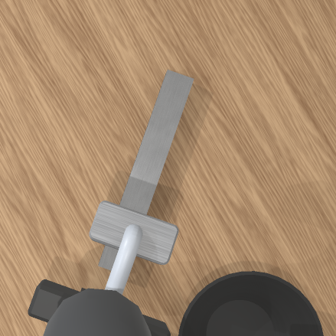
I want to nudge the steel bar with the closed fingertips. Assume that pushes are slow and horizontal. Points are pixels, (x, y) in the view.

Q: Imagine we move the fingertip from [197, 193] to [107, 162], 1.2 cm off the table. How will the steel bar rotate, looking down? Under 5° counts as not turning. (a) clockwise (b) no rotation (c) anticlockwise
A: a
